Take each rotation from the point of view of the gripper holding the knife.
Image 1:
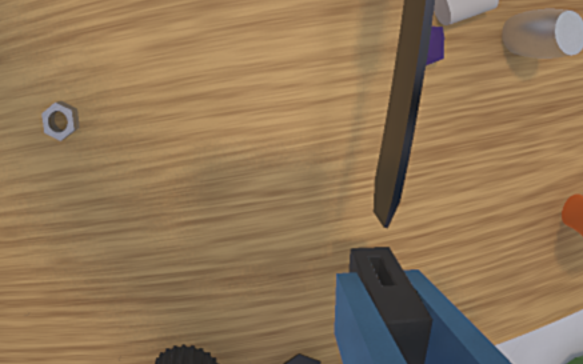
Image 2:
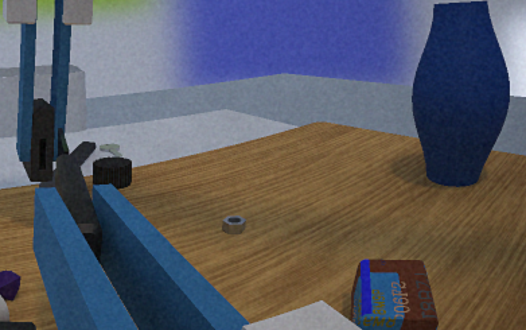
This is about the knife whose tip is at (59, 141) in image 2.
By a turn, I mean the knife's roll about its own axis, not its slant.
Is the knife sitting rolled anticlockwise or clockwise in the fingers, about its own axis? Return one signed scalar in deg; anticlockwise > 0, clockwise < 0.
0.0
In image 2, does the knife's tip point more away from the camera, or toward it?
Away
